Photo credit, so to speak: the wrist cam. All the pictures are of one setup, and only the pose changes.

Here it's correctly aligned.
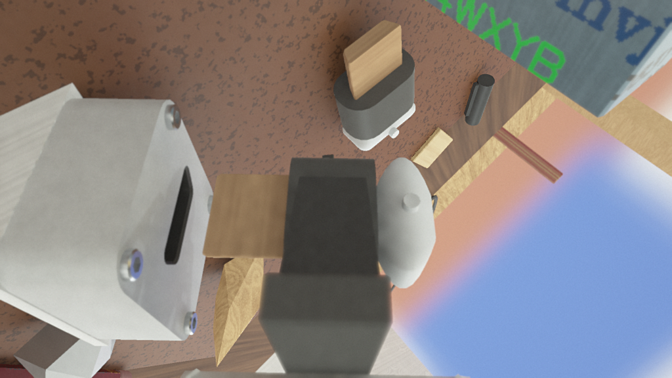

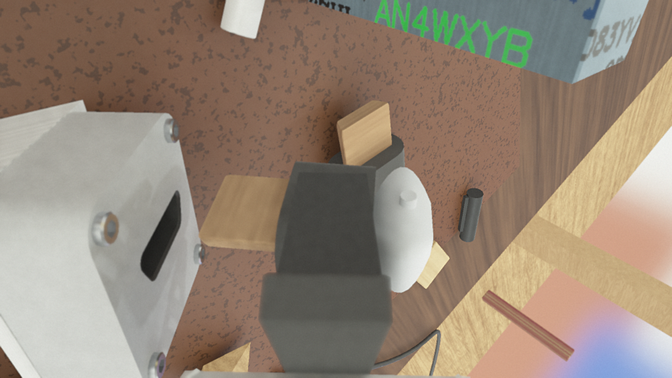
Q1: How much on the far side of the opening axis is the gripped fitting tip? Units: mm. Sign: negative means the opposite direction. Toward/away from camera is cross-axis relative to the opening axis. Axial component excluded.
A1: 8.9
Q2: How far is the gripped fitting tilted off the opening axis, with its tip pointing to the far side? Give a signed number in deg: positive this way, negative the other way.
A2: 4
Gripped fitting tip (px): (215, 211)
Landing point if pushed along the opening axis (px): (177, 210)
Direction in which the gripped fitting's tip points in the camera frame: [-0.99, -0.07, 0.09]
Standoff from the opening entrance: 10.8 mm

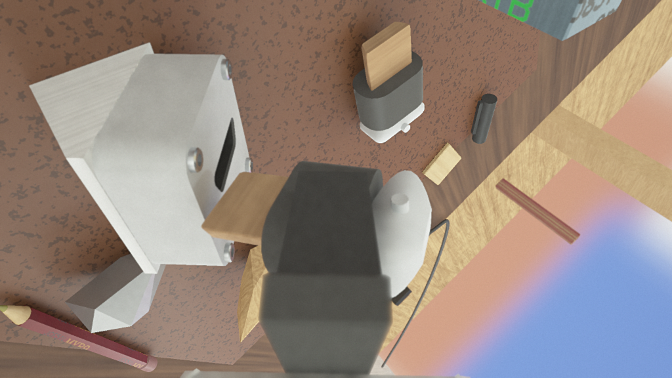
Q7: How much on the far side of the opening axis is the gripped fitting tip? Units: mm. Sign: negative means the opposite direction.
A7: -13.8
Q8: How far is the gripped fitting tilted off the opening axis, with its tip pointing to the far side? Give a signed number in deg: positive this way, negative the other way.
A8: 15
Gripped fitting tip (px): (224, 205)
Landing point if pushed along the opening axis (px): (212, 204)
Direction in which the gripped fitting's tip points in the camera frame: [-0.95, -0.12, 0.30]
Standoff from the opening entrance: 3.6 mm

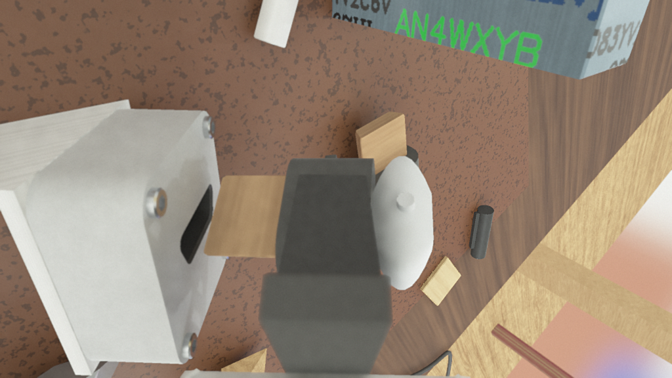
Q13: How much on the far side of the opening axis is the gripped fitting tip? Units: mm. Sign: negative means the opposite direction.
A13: 2.7
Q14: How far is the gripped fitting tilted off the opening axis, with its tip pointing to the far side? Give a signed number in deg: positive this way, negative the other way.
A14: 7
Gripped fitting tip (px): (217, 218)
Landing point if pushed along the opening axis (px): (202, 217)
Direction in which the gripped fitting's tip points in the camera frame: [-0.99, -0.01, 0.14]
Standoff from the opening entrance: 4.3 mm

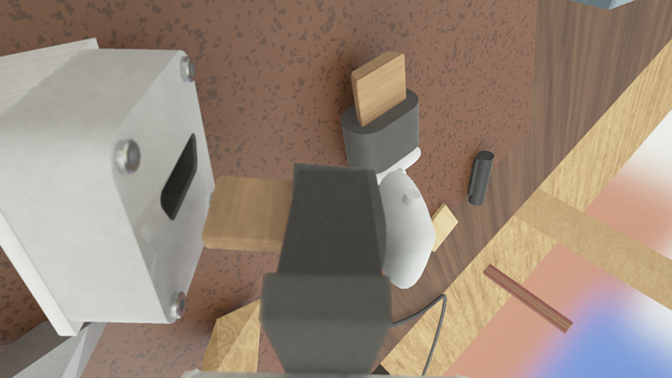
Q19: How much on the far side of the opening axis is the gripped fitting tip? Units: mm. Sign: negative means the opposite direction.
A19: 4.5
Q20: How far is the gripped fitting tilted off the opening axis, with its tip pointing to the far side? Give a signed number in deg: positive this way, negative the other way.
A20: -7
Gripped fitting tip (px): (210, 212)
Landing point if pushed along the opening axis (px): (187, 212)
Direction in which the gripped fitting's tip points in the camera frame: [-0.99, -0.08, -0.12]
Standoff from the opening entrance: 6.4 mm
